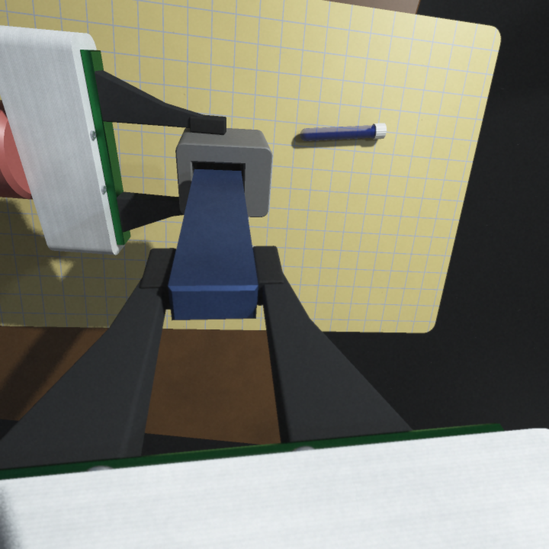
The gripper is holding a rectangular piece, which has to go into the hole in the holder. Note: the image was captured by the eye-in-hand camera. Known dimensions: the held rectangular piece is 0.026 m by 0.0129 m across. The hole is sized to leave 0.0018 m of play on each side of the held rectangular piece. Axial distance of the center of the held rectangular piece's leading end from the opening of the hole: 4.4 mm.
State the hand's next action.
It's lined up and straight, so push it straight in.
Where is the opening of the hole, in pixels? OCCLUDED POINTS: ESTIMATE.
(218, 177)
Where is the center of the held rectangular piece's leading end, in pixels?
(218, 180)
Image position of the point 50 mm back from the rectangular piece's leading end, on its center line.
(217, 215)
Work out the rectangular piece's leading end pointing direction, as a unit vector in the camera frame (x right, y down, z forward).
[-0.12, -0.55, 0.83]
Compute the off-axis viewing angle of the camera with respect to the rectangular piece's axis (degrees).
18.2 deg
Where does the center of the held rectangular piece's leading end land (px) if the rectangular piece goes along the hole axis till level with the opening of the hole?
(218, 178)
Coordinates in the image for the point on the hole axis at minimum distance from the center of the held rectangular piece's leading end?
(218, 180)
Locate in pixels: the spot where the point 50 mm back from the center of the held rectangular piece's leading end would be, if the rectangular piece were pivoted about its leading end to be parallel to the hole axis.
(217, 215)
